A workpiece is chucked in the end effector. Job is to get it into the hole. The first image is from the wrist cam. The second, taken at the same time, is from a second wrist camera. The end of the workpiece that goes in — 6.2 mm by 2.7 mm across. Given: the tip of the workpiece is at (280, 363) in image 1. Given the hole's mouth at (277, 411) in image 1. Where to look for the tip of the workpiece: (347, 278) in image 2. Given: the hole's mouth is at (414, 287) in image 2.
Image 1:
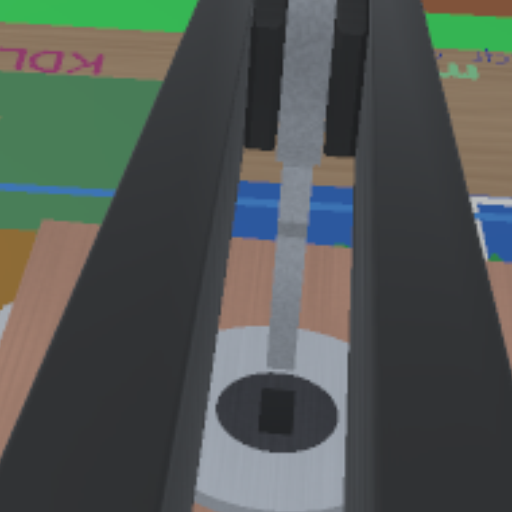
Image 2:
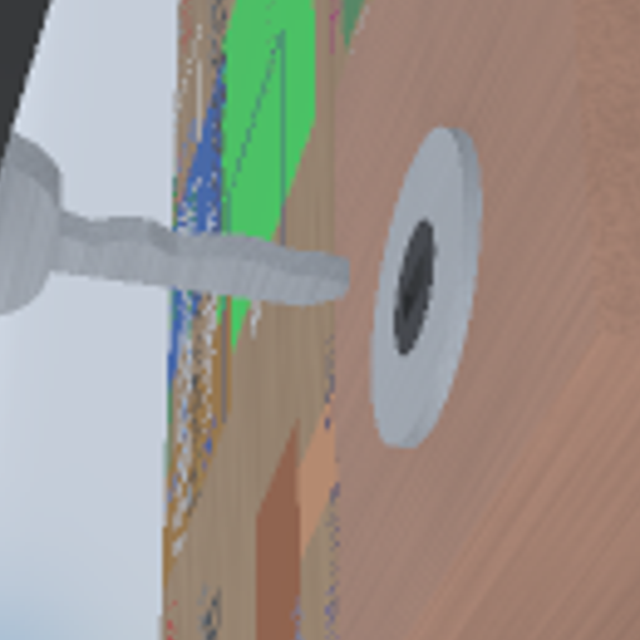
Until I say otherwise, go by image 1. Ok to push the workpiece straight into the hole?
Yes. It's lined up and straight, so slide it straight in.
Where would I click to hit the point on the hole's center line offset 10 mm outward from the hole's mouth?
(284, 330)
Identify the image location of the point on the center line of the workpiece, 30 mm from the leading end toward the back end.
(304, 91)
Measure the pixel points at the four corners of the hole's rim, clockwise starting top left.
(262, 388), (295, 391), (292, 436), (257, 432)
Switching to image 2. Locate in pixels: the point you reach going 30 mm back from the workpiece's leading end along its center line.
(8, 231)
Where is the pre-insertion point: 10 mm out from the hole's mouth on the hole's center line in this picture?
(303, 272)
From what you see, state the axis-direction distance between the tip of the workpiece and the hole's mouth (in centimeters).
0.61 cm
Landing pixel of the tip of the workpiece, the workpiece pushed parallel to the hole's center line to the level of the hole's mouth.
(414, 287)
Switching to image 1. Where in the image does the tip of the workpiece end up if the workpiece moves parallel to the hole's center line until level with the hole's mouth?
(276, 412)
